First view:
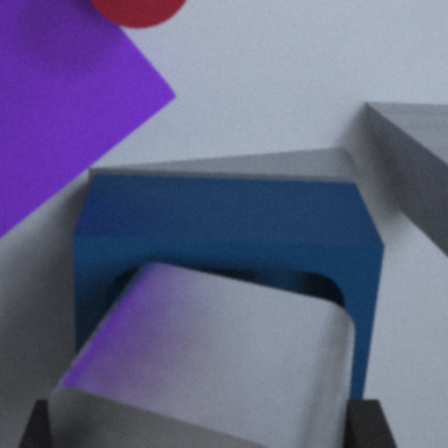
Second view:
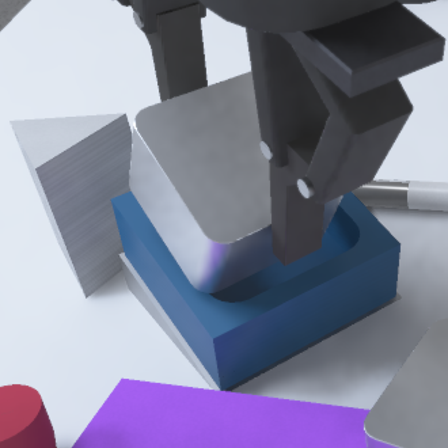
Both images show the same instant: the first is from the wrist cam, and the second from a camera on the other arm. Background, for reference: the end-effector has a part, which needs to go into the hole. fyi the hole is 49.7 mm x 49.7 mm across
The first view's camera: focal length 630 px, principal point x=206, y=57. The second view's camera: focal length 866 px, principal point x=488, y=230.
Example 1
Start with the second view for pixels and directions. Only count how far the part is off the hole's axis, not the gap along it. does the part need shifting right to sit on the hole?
yes

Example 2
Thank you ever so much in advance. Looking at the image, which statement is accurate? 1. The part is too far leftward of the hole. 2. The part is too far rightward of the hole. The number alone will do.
1

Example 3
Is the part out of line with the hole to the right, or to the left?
left

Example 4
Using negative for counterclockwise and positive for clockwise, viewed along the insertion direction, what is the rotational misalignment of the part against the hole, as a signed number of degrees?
-2°

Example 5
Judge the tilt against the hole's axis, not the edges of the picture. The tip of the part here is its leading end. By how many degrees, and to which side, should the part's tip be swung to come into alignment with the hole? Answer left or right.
11 degrees, right

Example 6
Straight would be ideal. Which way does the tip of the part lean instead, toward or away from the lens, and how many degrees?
Away from the lens, 17°

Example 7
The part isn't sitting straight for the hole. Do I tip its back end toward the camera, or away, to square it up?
Away

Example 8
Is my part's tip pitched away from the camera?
Yes.
